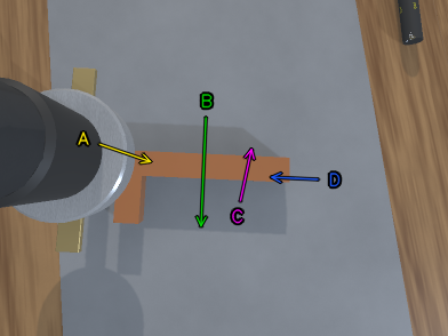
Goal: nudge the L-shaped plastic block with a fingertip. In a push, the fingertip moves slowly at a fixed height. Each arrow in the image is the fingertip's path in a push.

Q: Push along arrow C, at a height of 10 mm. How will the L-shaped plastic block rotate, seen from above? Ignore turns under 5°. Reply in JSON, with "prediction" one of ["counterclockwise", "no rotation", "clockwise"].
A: {"prediction": "counterclockwise"}
